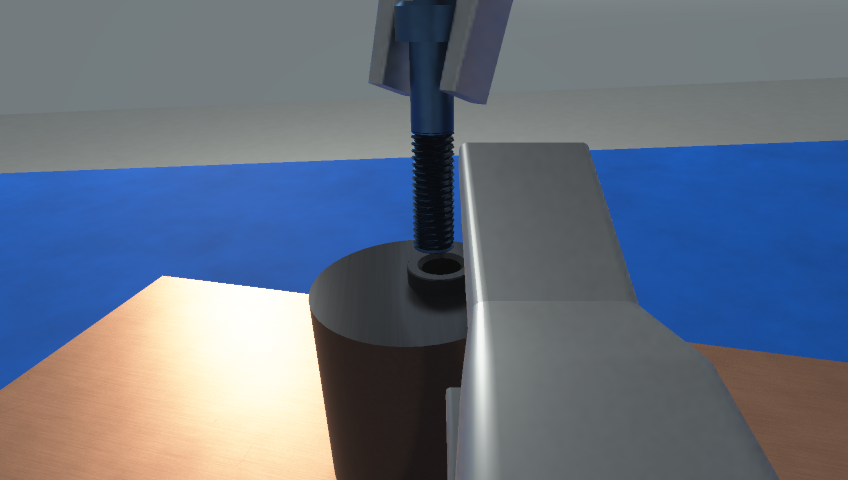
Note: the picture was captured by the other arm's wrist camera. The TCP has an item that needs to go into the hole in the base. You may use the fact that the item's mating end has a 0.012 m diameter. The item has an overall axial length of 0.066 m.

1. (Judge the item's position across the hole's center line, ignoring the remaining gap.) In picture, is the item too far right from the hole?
No
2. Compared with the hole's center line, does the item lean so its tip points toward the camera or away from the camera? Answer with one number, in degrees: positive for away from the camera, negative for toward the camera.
-5
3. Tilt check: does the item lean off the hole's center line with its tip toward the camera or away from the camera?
toward
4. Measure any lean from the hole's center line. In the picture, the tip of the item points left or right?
left
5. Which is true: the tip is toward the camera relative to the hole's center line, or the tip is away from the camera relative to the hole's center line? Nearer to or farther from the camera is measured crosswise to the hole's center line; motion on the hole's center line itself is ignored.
toward
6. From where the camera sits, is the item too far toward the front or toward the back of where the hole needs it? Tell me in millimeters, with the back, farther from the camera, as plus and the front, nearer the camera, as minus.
-17.5 mm
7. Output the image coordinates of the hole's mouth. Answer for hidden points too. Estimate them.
(441, 263)
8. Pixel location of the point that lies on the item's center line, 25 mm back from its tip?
(432, 161)
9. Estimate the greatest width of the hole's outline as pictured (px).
39
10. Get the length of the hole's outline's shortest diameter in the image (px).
18
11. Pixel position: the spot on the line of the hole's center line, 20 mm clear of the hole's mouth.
(438, 206)
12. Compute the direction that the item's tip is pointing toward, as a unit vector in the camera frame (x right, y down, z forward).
[0.02, 0.94, 0.35]
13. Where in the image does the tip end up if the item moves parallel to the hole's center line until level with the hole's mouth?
(436, 290)
